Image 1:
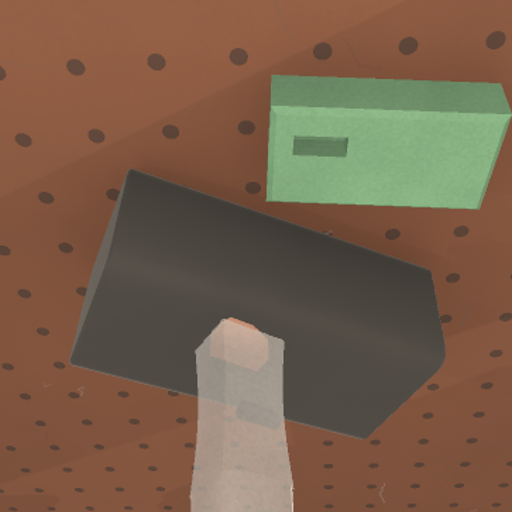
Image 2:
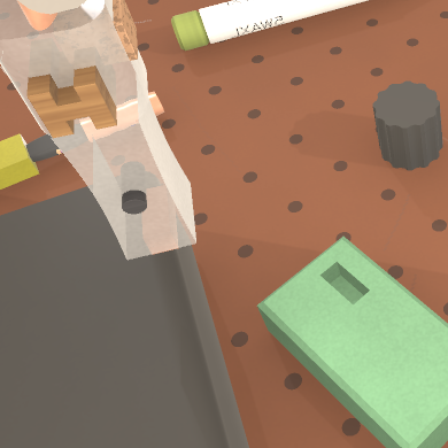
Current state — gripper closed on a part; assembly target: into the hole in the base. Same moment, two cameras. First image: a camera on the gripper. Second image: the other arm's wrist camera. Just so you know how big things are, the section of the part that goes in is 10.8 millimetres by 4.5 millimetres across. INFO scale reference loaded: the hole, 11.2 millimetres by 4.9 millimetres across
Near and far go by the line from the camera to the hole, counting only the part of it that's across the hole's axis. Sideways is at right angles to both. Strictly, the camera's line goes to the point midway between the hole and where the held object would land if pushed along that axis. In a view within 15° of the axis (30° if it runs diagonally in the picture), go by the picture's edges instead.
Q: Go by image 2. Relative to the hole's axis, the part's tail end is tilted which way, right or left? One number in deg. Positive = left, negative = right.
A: -1

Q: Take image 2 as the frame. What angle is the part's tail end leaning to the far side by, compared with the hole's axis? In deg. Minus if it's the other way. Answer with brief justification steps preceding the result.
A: Leading end at (169, 237)
50 mm back along its center line: (62, 33)
If it were straight, that would be at (51, 25)
The difference has a component of 10.3 px to the near side
At about 4.23 px/mm, that's 10.3 / 4.23 = 2.4 mm
Its tail end leans asin(2.4 / 50) = 3° that way, so its leading end points to the far side
Answer: -3

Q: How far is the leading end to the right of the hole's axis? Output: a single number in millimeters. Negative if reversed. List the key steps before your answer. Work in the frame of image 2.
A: Leading end at (169, 237), hole at (344, 282)
Gap along the axis ≈ 28.4 mm
Pushed straight in, it lands at (211, 314)
Its miss has a component of 135.3 px left
Scale that way ≈ 4.83 px/mm
Offset = 135.3 / 4.83 = 28.0 mm
Answer: -28.0

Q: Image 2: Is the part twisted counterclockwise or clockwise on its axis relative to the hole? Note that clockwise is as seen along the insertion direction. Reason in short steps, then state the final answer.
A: Across its leading end, its midline runs from (162, 239) to (175, 236)
Matched to the hole, that would run from (163, 241) to (174, 233)
So it's rolled about 29° clockwise
Answer: clockwise
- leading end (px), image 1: (239, 324)
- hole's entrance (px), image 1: (320, 146)
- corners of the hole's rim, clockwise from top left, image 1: (294, 135), (348, 137), (345, 157), (292, 155)
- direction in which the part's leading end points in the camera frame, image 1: [-0.02, -0.75, 0.66]
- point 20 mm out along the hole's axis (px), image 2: (330, 229)
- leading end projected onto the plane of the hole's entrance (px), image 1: (244, 230)
